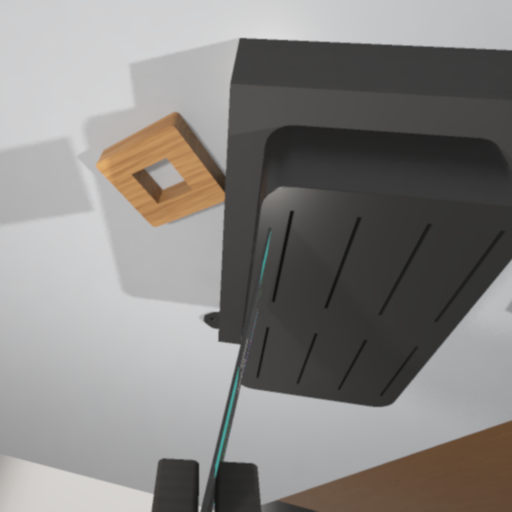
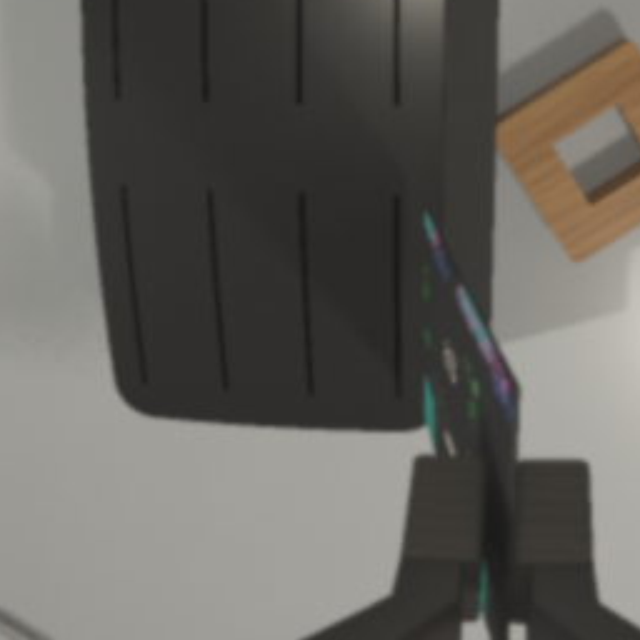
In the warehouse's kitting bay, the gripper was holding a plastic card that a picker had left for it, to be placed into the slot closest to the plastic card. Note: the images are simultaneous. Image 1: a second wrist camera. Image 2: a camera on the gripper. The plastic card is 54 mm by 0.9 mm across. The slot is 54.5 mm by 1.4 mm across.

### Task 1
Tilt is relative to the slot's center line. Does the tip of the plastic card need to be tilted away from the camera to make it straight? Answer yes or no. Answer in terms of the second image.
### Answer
no

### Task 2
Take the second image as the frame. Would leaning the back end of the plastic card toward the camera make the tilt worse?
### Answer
Yes

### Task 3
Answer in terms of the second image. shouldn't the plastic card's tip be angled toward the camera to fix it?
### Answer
yes

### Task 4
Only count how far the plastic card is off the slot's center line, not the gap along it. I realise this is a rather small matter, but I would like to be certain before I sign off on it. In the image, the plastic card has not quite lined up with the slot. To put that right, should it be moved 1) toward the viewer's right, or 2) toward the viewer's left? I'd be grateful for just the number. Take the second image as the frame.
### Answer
2

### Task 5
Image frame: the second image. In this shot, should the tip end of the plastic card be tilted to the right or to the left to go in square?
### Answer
It should be tilted to the right.
